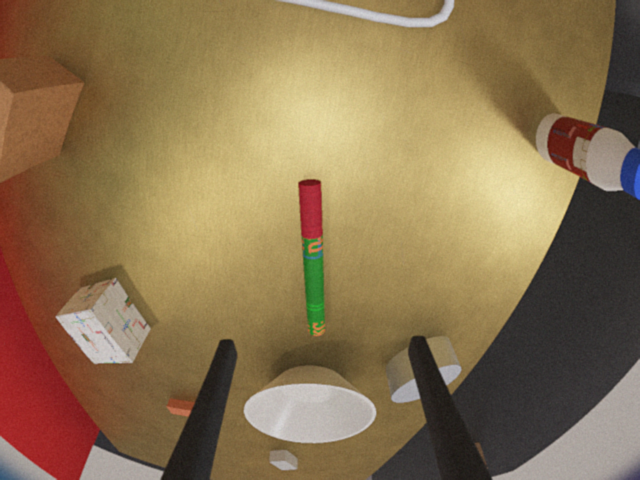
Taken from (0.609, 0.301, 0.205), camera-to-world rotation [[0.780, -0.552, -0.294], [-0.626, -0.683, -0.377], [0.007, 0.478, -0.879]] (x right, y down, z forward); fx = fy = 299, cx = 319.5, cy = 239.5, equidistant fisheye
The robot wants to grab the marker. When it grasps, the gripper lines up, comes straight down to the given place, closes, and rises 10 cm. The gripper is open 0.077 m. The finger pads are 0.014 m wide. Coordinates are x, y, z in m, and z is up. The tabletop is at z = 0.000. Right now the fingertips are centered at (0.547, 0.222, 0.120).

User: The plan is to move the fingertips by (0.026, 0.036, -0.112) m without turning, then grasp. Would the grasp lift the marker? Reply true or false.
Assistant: false
